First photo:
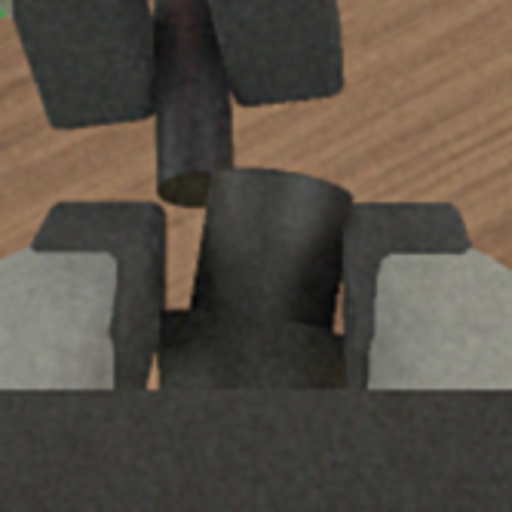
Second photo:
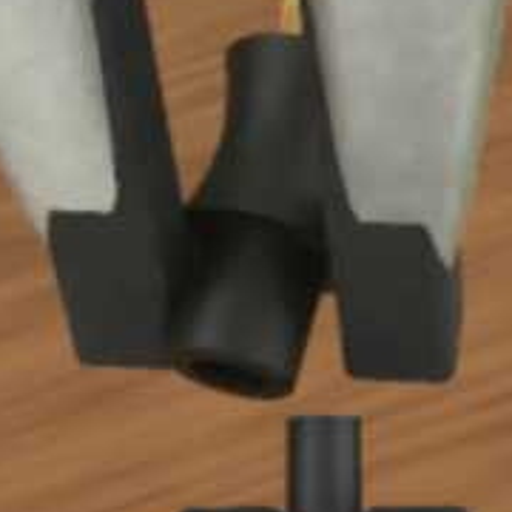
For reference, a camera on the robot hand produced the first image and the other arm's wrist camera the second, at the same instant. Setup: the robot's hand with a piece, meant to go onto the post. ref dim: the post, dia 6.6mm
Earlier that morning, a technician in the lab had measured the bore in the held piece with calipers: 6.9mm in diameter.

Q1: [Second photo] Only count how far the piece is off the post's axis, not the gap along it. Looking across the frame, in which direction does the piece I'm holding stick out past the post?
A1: To the left.
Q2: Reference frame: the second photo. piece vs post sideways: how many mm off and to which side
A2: 8.3 mm, left
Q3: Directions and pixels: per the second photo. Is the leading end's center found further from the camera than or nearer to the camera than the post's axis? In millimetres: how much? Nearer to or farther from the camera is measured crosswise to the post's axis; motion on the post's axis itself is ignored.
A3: 5.3 mm nearer
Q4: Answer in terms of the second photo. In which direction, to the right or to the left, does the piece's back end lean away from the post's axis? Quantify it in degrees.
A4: 15° right
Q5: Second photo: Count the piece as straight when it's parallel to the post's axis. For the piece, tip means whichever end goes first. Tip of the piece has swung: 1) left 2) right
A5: 1
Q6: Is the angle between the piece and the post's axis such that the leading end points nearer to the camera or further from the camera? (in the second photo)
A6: Nearer
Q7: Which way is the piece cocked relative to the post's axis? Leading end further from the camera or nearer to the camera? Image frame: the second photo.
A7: Nearer
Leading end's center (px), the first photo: (283, 183)
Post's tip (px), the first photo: (195, 190)
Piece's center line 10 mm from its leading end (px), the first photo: (262, 309)
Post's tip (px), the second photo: (324, 417)
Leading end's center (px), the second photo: (228, 375)
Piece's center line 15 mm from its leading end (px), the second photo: (275, 218)
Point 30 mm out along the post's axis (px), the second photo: (324, 83)
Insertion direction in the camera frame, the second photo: [0.01, 0.98, -0.21]
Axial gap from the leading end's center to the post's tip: 3.3 mm
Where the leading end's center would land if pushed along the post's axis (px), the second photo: (228, 414)
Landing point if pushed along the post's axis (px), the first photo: (281, 147)
